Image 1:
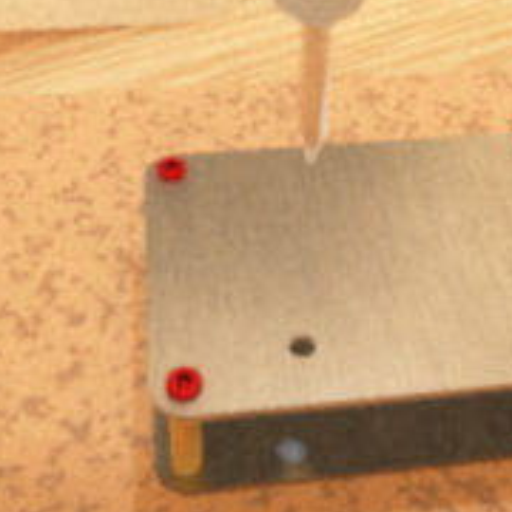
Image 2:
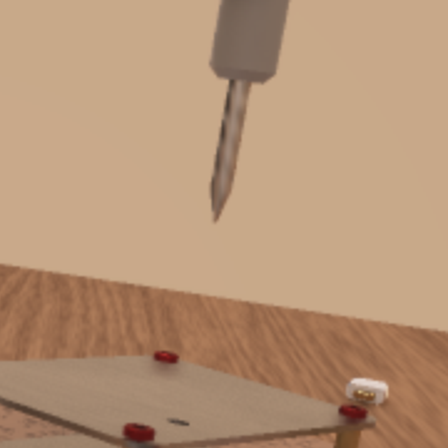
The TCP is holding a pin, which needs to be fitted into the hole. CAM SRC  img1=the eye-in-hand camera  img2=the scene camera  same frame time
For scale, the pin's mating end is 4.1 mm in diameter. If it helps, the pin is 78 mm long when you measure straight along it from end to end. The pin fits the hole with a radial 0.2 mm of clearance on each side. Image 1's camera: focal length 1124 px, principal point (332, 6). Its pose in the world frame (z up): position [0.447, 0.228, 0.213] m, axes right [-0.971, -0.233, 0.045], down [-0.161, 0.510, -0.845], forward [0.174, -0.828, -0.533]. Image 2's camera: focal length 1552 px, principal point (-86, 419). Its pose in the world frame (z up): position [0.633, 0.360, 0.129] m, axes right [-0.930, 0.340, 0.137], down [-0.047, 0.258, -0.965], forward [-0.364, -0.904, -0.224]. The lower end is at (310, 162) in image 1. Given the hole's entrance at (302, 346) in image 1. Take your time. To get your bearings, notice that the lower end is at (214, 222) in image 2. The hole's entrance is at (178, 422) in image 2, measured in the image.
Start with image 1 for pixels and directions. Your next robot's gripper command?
It's lined up and straight, so slide it straight in.
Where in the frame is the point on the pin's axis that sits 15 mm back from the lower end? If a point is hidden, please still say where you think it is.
(314, 78)
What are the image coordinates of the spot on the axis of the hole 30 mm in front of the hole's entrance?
(308, 209)
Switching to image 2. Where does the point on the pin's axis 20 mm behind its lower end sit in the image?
(234, 115)
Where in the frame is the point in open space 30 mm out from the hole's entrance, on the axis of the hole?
(206, 270)
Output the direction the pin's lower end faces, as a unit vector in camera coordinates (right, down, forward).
[-0.14, 0.96, 0.23]
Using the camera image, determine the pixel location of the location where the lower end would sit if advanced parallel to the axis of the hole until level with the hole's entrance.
(178, 422)
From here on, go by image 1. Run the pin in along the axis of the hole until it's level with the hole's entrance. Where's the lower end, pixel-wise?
(302, 346)
